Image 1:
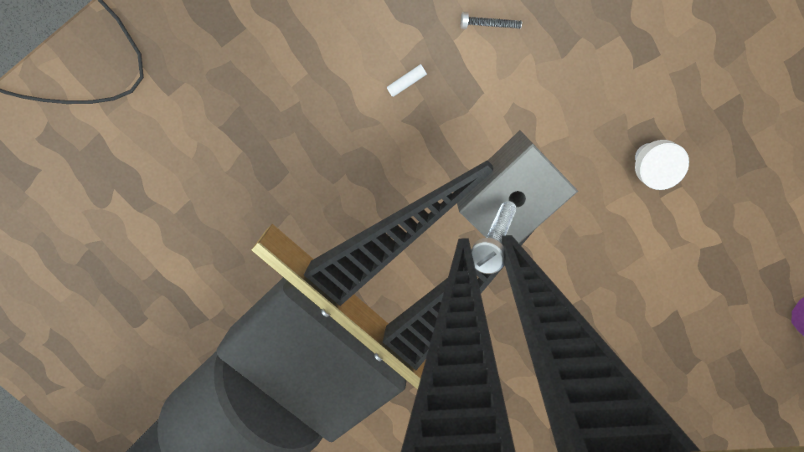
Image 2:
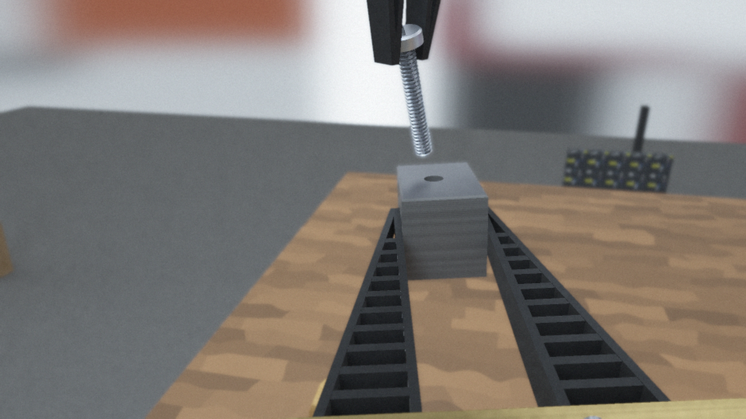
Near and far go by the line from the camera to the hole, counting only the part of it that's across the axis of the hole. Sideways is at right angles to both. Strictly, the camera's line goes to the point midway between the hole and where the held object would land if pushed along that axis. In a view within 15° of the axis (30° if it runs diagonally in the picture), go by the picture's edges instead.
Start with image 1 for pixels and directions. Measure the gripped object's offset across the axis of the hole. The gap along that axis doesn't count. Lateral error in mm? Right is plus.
-4 mm
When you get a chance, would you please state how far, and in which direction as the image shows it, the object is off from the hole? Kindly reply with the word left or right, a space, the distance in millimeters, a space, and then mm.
left 4 mm
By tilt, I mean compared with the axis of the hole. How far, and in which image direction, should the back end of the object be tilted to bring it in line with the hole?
19° to the right
